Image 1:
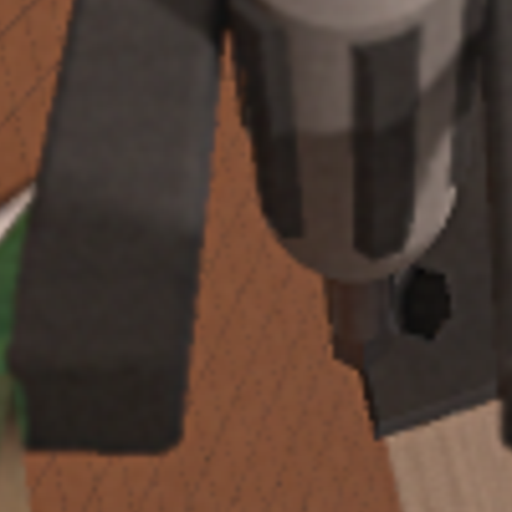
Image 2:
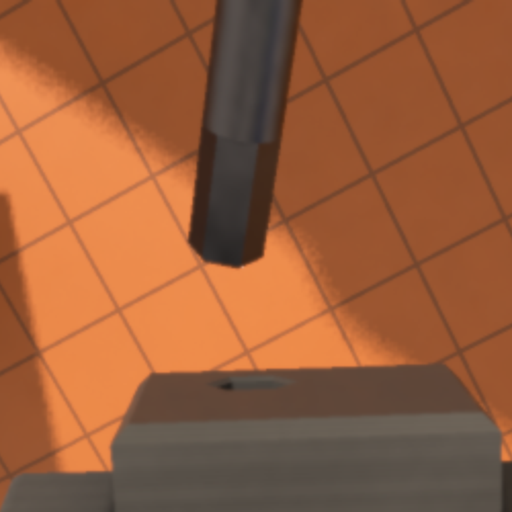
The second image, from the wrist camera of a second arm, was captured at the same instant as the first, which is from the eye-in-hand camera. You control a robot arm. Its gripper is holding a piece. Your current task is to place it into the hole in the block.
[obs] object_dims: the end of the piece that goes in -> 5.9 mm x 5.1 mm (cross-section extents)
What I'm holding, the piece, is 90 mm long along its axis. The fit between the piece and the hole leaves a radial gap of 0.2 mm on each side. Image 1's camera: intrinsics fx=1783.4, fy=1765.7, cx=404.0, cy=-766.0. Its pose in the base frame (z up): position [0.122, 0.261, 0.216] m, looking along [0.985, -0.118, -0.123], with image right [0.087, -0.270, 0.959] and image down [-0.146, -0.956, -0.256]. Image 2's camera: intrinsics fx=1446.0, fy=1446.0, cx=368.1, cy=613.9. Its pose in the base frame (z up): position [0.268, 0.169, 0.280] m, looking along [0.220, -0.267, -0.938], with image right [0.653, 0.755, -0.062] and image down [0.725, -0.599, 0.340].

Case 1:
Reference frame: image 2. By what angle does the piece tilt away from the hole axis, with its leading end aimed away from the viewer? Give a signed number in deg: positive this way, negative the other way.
20

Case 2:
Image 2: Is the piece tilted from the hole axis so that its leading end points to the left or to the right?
Left

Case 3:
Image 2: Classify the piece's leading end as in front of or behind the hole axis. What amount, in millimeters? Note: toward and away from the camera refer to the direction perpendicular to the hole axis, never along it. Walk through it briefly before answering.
Image 2: leading end at (225, 254), hole at (251, 382)
Image 1: leading end at (359, 336), hole at (418, 302)
Let g be the gap along the axis, d the offset away from image 2's camera, and s the offset to the right in image 2
s ≈ -1.6 mm
In image 2 it looks 9.9 mm out along the axis: 0.99 g + 0.16 d = 9.9
In image 1 it looks 5.4 mm out along the axis: 0.25 g + 0.93 d + 0.26 s = 5.4
Solving: g = 9.4 mm, d = 3.7 mm
=> 3.7 mm behind

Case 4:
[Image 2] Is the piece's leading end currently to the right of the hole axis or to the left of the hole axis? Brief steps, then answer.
Leading end at (225, 254), hole at (251, 382)
Gap along the axis ≈ 9.4 mm
Pushed straight in, it lands at (231, 375)
Its miss has a component of 20.0 px to the left
Scale that way ≈ 12.82 px/mm
Offset = 20.0 / 12.82 = 1.6 mm
=> Left
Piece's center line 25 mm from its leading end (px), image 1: (357, 248)
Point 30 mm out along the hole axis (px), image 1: (324, 306)
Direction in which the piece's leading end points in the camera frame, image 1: [-0.01, 0.72, 0.69]
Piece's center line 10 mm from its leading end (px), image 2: (242, 127)
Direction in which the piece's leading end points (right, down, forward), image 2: [-0.19, 0.78, 0.59]
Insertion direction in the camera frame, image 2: [0.02, 0.95, 0.32]
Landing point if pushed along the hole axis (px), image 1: (387, 334)
